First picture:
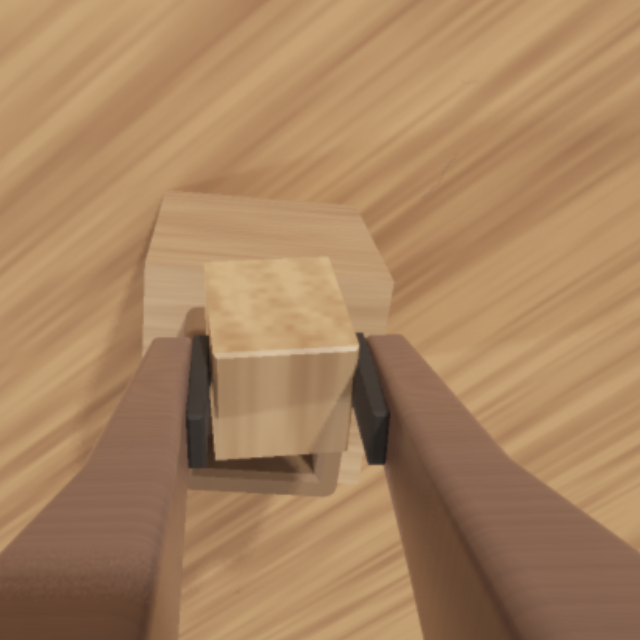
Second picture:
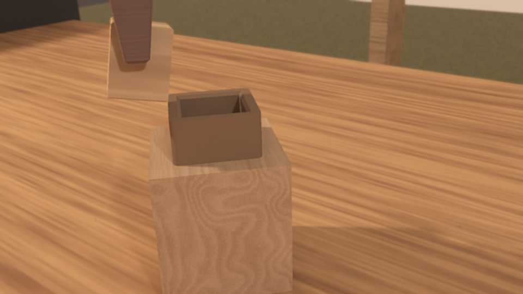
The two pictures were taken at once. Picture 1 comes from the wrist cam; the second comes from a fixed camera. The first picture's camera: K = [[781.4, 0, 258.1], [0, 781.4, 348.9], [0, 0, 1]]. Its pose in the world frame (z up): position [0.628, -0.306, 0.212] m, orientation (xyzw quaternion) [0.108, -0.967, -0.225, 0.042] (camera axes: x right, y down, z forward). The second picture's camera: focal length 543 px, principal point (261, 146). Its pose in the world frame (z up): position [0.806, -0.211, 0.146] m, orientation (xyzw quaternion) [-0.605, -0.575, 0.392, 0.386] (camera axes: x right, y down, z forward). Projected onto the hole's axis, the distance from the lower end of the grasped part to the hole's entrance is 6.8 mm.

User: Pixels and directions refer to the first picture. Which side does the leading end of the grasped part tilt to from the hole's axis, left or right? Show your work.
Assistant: Leading end at (264, 309)
20 mm back along its center line: (279, 380)
If it were straight, that would be at (270, 361)
The difference has a component of 7.9 px right
At about 6.43 px/mm, that's 7.9 / 6.43 = 1.2 mm
Its rear end leans asin(1.2 / 20) = 3° that way, so its leading end points left
So: left

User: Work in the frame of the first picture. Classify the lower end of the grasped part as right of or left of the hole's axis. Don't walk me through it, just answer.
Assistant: right

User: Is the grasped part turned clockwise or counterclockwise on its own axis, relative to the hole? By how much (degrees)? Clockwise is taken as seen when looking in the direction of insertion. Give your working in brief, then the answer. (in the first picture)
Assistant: Across its leading end, its midline runs from (208, 312) to (320, 306)
Matched to the hole, that would run from (208, 308) to (320, 311)
So it's rolled about 5° counterclockwise
So: counterclockwise, 5 degrees

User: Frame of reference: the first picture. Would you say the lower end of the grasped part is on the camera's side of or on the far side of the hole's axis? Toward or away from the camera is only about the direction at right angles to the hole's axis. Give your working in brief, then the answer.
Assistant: The first picture: leading end at (264, 309), hole at (262, 424)
The second picture: leading end at (136, 94), hole at (211, 103)
Let g be the gap along the axis, d the offset away from the first picture's camera, and s the offset to the right in the first picture
s ≈ 2.2 mm
In the first picture it looks -20.2 mm out along the axis: 0.53 g + 0.85 d - 0.01 s = -20.2
In the second picture it looks 5.1 mm out along the axis: 0.95 g + 0.07 d + 0.31 s = 5.1
Solving: g = 6.7 mm, d = -27.9 mm
So: camera's side

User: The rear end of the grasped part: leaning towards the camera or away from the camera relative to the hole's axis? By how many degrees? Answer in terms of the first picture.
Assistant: away, 11 degrees

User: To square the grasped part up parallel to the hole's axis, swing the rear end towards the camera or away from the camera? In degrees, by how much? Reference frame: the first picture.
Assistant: towards, 11 degrees
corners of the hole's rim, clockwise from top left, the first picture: (205, 366), (330, 375), (315, 477), (198, 471)
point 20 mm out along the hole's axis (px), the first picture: (266, 484)
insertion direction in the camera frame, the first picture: [-0.03, -0.45, 0.89]
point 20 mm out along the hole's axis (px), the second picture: (208, 52)
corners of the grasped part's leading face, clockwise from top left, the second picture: (108, 86), (161, 90), (166, 102), (108, 98)
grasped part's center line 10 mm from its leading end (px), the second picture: (138, 67)
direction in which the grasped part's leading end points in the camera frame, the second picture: [-0.13, 0.95, 0.28]
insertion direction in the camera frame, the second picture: [0.03, 0.92, 0.39]
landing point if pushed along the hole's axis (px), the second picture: (138, 111)
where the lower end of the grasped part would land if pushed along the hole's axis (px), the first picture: (263, 294)

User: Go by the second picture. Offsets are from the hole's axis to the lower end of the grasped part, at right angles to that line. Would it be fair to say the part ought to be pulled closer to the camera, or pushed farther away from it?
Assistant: pushed

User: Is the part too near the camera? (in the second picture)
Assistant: Yes

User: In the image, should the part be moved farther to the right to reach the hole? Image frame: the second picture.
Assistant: Yes

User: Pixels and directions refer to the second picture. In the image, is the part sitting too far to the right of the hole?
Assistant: No

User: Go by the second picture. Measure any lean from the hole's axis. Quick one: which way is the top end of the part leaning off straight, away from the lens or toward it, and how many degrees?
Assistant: Away from the lens, 5°

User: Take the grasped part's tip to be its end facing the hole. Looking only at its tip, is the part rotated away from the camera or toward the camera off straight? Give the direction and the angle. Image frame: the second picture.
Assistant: Toward the camera, 5°
